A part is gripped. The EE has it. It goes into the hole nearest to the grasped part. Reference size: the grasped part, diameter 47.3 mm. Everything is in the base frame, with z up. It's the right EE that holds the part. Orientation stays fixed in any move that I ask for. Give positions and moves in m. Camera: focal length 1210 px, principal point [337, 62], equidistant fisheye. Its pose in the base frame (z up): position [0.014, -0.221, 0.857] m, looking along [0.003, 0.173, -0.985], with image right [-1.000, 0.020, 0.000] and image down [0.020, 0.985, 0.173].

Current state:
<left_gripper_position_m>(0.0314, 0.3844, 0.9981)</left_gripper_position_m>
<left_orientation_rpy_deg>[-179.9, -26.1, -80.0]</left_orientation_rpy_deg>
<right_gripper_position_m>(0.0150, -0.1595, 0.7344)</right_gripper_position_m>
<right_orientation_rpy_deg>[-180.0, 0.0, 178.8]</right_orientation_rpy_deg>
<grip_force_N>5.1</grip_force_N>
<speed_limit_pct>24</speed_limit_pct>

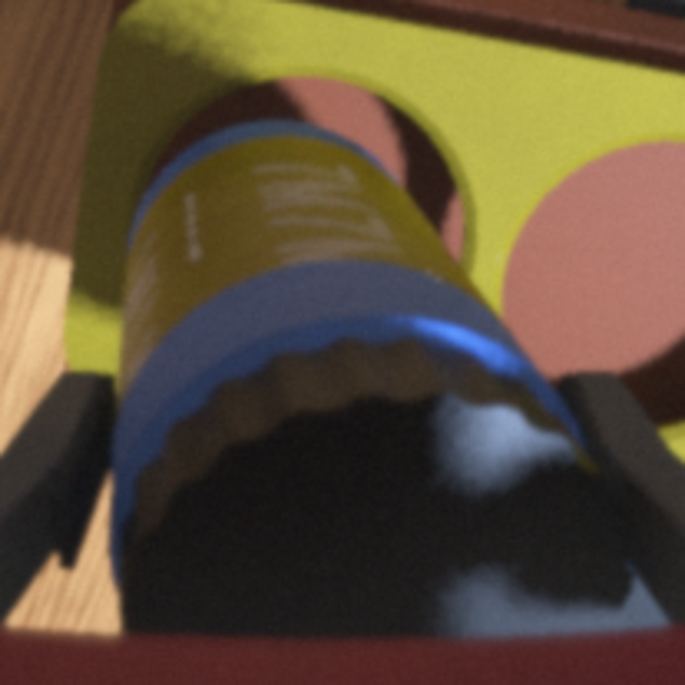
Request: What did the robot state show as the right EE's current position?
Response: (0.0150, -0.1595, 0.7344)
